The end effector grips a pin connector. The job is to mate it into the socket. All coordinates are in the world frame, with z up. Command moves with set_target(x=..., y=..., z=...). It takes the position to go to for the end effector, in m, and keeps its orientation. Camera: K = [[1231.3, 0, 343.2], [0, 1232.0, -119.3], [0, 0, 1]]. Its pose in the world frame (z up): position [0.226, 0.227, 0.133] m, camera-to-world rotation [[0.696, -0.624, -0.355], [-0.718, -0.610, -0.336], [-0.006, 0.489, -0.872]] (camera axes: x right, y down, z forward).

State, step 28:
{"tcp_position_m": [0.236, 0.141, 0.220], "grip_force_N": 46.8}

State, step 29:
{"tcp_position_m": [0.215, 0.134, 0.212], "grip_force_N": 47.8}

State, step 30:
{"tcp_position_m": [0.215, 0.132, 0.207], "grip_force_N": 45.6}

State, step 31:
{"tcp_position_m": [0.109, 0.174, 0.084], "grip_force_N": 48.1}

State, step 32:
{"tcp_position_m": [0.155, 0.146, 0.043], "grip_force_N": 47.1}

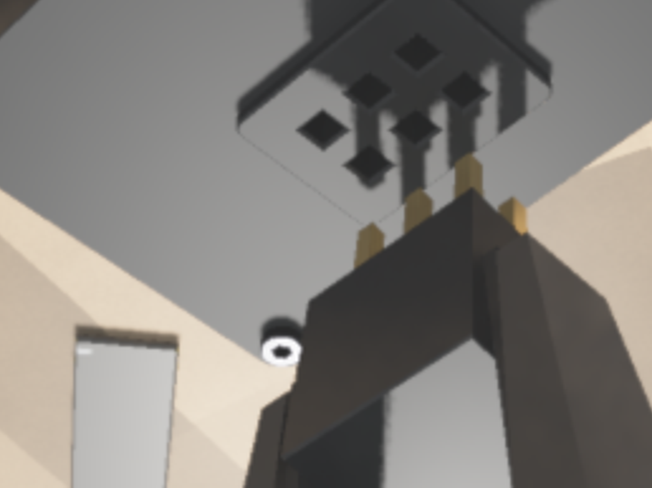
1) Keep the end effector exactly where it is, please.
set_target(x=0.155, y=0.146, z=0.043)
